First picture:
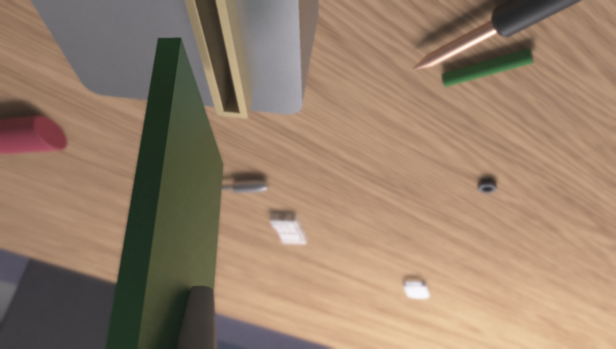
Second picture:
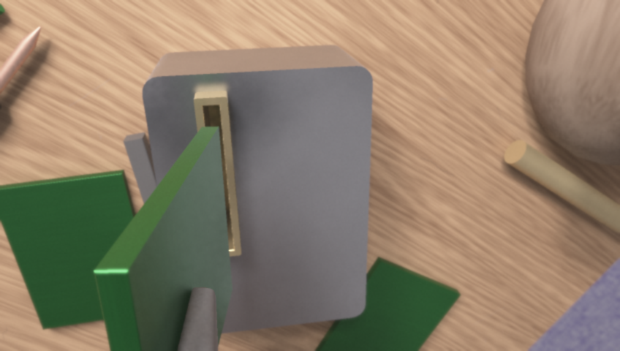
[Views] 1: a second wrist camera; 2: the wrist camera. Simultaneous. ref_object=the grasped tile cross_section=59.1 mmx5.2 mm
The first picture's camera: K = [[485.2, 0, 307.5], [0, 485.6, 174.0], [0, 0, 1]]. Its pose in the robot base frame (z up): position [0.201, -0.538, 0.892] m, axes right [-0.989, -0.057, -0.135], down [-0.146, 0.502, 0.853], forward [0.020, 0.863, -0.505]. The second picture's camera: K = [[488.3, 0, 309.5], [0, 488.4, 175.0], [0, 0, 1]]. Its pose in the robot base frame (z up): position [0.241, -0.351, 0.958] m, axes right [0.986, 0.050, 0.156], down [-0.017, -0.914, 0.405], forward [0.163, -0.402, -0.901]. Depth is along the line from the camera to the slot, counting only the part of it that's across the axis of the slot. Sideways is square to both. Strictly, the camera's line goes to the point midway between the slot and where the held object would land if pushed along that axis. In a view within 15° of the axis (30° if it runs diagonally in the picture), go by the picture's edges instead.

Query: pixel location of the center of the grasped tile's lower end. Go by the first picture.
(197, 112)
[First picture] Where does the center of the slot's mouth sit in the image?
(216, 50)
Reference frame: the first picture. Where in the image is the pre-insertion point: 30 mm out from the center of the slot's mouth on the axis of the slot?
(191, 130)
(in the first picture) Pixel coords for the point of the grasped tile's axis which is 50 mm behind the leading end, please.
(177, 293)
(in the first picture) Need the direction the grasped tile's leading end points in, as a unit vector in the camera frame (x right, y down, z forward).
[-0.01, -0.89, 0.46]
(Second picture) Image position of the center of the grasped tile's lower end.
(218, 213)
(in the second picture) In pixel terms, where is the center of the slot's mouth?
(219, 183)
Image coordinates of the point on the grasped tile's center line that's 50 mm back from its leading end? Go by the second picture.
(182, 305)
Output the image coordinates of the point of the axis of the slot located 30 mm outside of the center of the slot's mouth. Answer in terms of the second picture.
(218, 222)
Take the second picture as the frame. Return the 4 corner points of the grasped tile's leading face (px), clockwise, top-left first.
(201, 126), (218, 126), (232, 289), (217, 289)
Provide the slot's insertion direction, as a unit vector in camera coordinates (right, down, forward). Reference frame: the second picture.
[-0.16, -0.40, 0.90]
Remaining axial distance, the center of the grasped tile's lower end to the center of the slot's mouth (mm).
23.8 mm
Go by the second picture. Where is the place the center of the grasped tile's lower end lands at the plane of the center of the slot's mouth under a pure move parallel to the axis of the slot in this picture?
(219, 183)
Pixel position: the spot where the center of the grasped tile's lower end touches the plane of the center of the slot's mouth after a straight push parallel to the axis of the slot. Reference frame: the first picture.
(217, 50)
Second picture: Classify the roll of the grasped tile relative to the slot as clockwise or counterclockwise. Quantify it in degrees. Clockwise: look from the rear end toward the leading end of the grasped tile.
Clockwise, 1°
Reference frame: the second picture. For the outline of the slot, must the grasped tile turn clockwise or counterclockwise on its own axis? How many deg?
Counterclockwise, 1°
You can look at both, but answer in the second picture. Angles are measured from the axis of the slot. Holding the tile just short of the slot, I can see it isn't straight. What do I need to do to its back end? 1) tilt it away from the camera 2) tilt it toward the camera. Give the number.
1
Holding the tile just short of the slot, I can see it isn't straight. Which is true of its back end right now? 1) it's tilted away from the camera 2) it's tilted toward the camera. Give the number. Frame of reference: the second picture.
2
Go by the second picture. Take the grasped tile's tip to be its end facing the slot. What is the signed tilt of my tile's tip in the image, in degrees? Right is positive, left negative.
9°
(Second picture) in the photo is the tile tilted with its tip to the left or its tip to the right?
right
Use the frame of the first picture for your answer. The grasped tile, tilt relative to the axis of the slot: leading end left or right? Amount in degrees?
Left, 9°
